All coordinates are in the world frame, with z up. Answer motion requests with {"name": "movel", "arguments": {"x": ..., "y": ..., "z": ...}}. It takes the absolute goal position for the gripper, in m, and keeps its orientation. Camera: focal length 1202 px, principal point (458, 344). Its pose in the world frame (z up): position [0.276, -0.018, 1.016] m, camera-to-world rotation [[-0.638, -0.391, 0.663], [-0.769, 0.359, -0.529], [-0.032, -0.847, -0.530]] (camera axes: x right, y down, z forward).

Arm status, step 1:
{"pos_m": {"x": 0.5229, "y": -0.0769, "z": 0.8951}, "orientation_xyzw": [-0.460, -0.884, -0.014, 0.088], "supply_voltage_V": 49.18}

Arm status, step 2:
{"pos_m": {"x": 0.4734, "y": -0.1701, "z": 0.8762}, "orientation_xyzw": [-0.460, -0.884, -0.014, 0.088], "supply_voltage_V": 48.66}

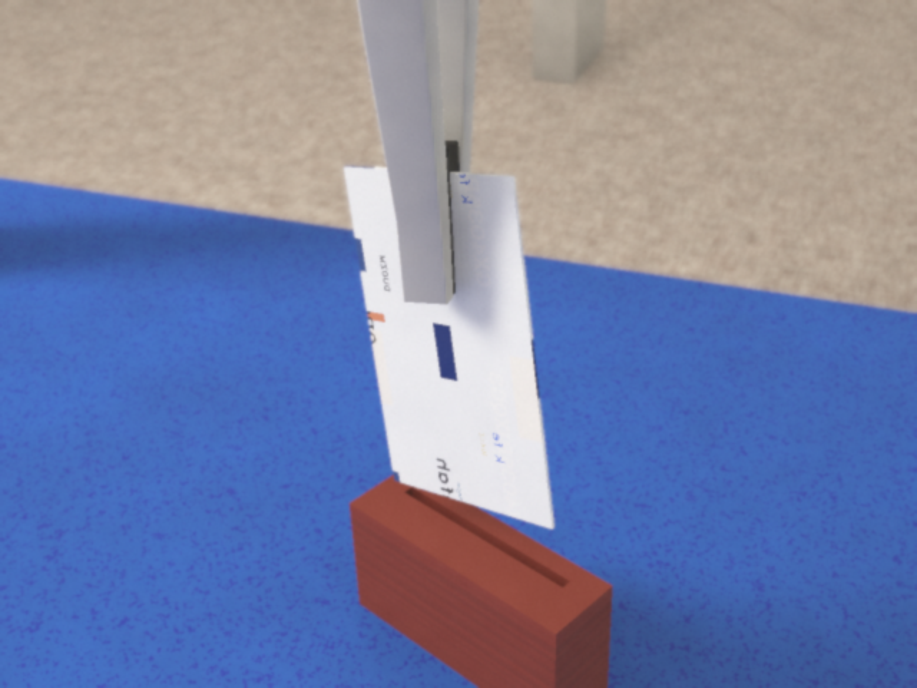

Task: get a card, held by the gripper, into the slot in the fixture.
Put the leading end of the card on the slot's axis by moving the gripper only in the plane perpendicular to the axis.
{"name": "movel", "arguments": {"x": 0.4735, "y": -0.1742, "z": 0.8762}}
